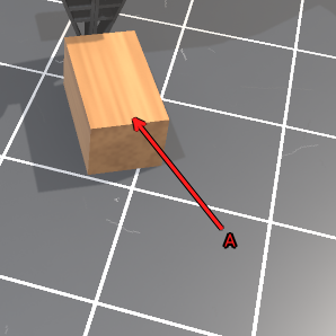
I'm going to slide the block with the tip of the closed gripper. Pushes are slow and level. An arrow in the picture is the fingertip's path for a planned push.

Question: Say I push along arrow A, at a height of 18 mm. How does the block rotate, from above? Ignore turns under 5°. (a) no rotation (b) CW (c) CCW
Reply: a
